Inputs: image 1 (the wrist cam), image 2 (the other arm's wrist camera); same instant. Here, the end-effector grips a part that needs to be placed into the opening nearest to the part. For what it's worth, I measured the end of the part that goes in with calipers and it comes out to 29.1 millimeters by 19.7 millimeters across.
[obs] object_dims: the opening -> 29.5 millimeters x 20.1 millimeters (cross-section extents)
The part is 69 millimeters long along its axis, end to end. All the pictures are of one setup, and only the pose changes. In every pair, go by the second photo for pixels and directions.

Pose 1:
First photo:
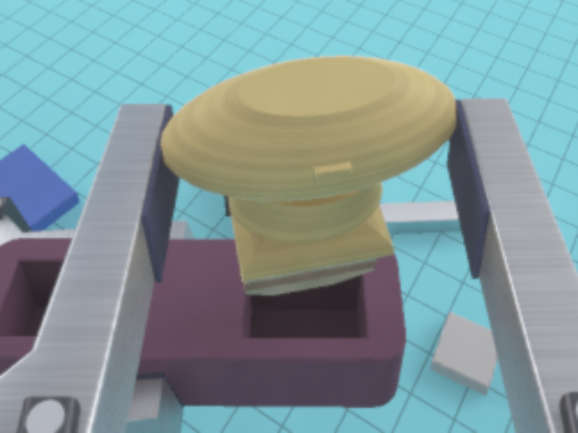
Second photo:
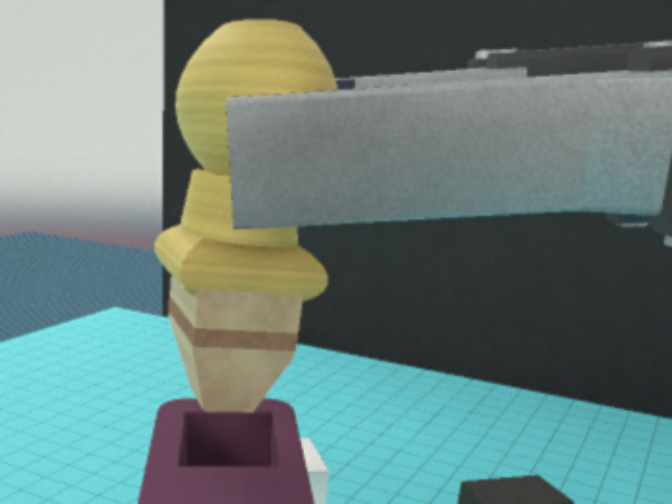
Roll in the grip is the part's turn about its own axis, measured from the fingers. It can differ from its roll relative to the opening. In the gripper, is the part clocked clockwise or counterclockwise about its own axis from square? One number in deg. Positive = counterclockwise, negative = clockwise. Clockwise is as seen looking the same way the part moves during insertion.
12
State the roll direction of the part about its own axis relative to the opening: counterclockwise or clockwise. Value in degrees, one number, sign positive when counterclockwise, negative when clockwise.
13
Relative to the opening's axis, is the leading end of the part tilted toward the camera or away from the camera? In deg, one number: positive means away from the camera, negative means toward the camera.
-3
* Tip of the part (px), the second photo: [220, 399]
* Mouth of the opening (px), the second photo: [229, 436]

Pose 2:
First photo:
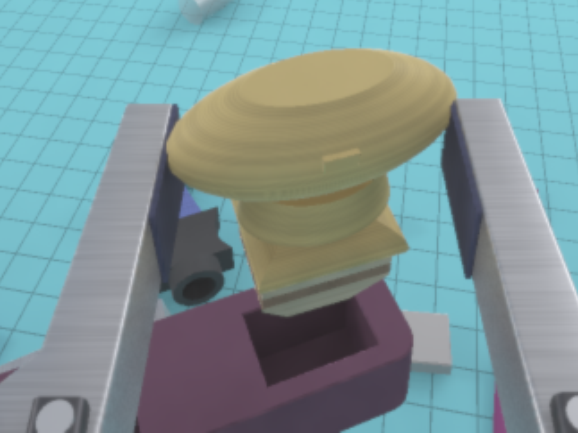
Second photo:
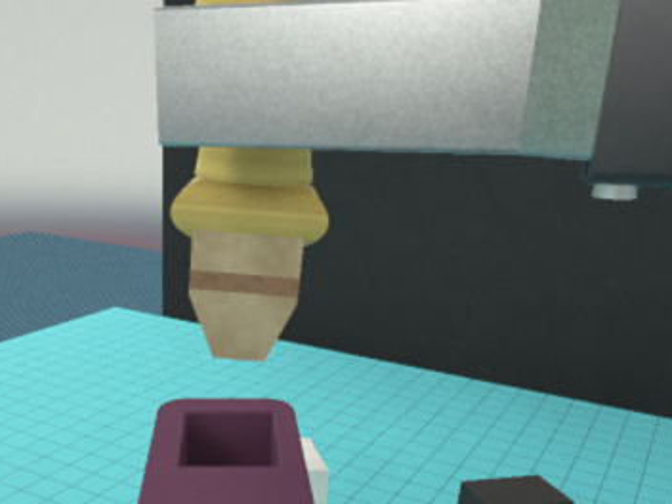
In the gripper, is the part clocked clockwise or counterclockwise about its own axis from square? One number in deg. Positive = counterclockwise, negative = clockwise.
18
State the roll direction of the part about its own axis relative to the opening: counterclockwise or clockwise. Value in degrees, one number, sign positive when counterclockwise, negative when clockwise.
-3
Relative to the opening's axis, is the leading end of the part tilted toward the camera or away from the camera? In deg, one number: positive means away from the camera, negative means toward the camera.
-1
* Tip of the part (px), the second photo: [239, 349]
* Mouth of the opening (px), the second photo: [229, 436]
